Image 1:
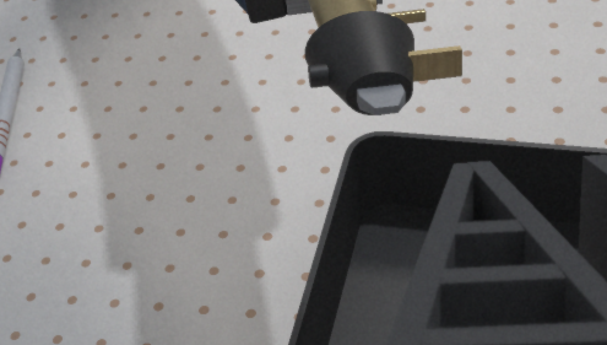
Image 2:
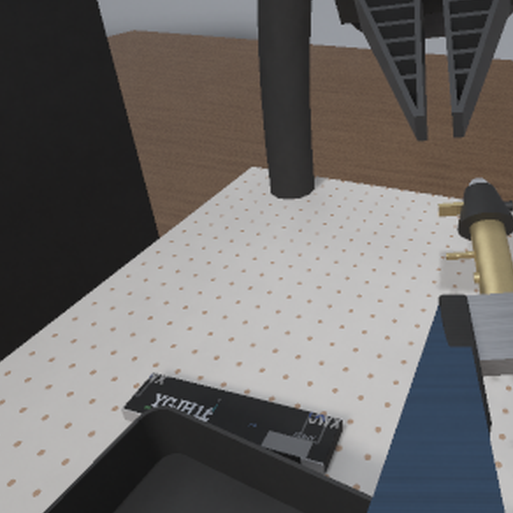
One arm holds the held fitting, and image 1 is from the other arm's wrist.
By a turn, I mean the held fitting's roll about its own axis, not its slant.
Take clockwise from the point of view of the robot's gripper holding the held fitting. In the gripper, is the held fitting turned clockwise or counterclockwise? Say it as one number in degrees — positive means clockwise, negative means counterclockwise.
-6
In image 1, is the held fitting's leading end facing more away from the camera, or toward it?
toward
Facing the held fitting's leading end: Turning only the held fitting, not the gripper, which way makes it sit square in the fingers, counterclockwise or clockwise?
counterclockwise
